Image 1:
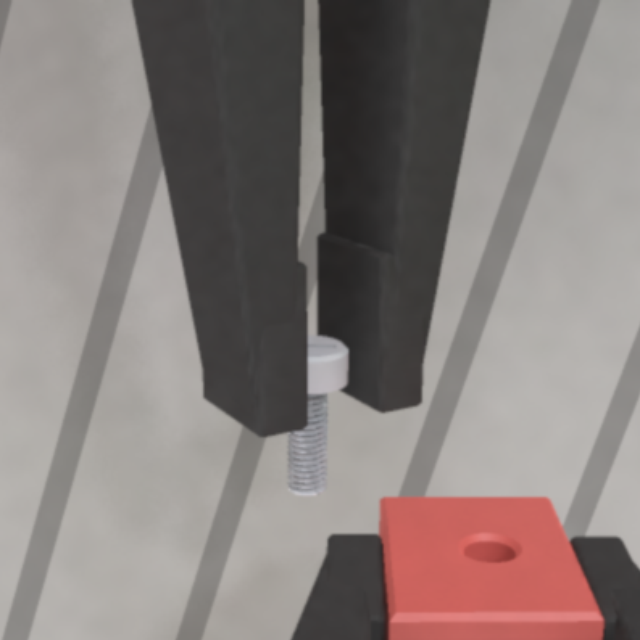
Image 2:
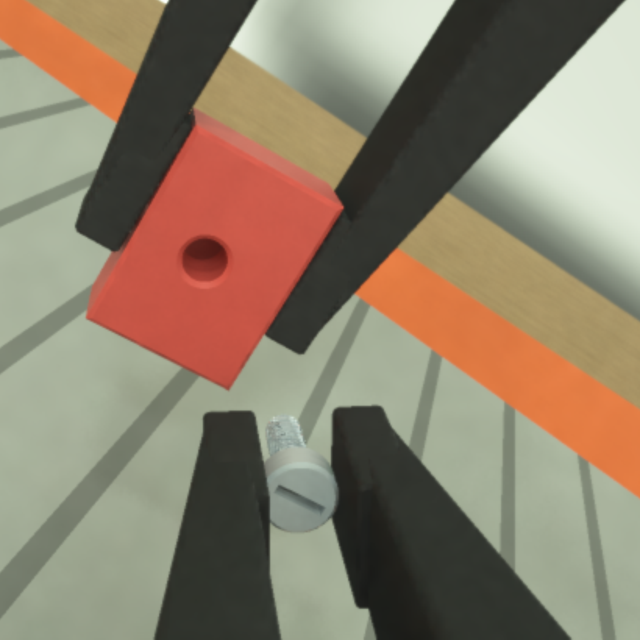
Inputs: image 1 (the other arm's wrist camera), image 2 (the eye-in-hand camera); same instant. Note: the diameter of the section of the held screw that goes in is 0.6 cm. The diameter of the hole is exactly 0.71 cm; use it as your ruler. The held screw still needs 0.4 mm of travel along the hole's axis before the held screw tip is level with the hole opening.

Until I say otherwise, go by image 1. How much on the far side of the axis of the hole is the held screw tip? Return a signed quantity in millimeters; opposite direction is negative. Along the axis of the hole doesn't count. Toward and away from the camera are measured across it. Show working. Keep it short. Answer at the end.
Image 1: tip at [307, 487], hole at [489, 547]
Image 2: tip at [282, 430], hole at [205, 261]
Let g be the gap along the axis, d the offset away from image 1's camera, and s the offset to the right in image 1
s ≈ -26.4 mm
In image 1 it looks 7.0 mm out along the axis: 0.89 g + 0.45 d + 0.05 s = 7.0
In image 2 it looks 9.6 mm across the axis (right is positive): -0.63 d - 0.78 s = 9.6
Solving: g = 0.5 mm, d = 17.4 mm
Answer: 17.4

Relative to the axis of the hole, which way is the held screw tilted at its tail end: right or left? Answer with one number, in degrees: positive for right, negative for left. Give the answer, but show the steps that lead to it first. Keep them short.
Tip at [307, 487]
20 mm back along its center line: [308, 363]
If it were straight, that would be at [306, 362]
The difference has a component of 2.2 px right
At about 6.9 px/mm, that's 2.2 / 6.9 = 0.3 mm
Its tail end leans asin(0.3 / 20) = 1° that way, so its tip points left
Answer: 1

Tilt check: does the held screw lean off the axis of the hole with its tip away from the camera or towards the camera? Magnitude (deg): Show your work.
If it were straight, the held screw would be seen about 66° from end-on
It's seen about 64° from end-on
Its tail end leans 66 - 64 = 2° towards the camera, so its tip points away from the camera
Answer: 2 deg away

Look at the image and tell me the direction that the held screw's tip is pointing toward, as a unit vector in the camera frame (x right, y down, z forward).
[-0.04, 0.94, 0.35]

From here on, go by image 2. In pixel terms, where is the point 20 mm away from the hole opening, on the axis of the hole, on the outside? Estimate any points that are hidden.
[210, 307]

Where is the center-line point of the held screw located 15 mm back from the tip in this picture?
[293, 474]

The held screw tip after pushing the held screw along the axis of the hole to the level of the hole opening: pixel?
[282, 429]

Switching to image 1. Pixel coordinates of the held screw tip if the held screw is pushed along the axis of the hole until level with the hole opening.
[307, 490]
